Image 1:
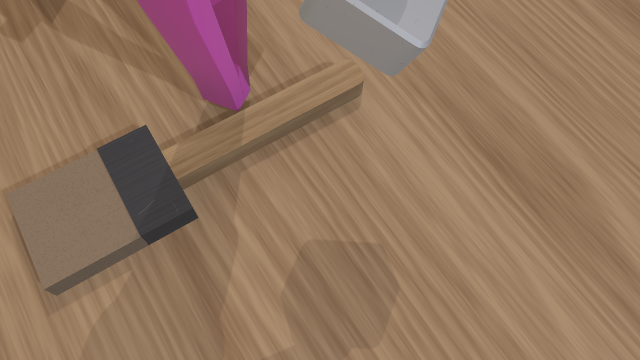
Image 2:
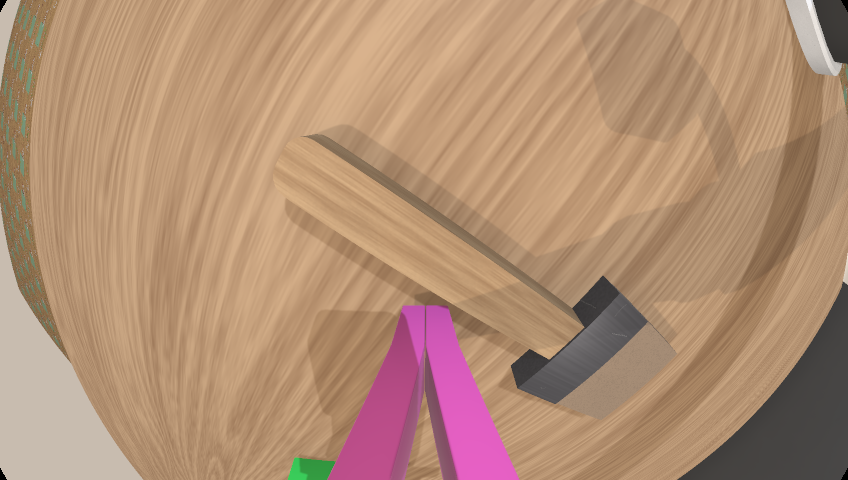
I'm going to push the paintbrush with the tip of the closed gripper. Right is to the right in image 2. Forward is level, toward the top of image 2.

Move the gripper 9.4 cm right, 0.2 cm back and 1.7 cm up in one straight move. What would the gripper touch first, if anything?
The paintbrush

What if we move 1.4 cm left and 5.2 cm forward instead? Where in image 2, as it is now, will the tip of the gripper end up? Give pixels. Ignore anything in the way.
(374, 178)
